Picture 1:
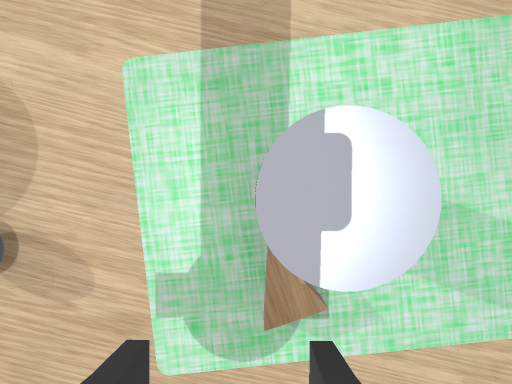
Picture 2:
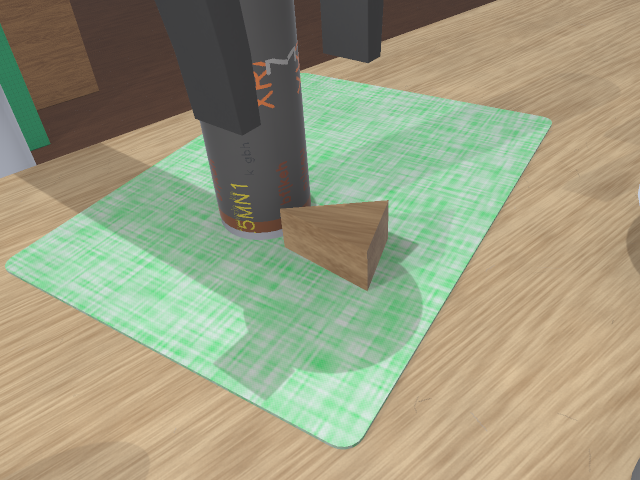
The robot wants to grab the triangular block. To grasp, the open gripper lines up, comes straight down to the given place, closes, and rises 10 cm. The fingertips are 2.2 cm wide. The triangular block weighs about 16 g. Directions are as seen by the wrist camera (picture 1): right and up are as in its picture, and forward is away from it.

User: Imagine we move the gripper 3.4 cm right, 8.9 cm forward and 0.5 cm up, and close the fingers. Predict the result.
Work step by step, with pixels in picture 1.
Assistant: Open fingertips: (247, 288) and (341, 289)
Their height above the table: 1.6 cm
Way in: clear.
The fingers overlap it by 1.0 cm from their tips.
Width at the pads: 3.8 cm
Once gripped, the pads press on it head-on.
Weight: about 16 g
Center of mass: (285, 287), 0.3 cm horizontally from the middle of where it's gripped
The pads can hold that.
Answer: It's held firmly, and lifts cleanly.
